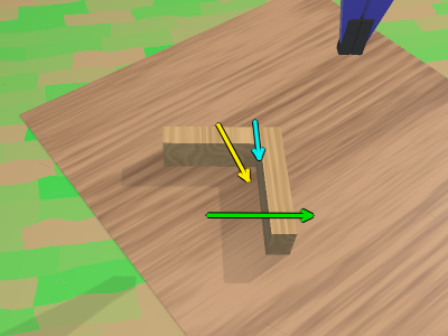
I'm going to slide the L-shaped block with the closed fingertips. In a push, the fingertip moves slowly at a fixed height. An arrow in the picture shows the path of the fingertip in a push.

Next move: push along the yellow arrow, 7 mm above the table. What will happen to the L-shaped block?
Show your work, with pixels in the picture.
The push goes from [218, 124] to [248, 180].
In the picture, it goes mostly down.
The center of mass is at [245, 169]. Projected to the push's height, it's at [244, 175].
The push's line passes through the center of mass.
Pushing down, through the center of mass, slides it with almost no turn.
Answer: It slides along with almost no turn.
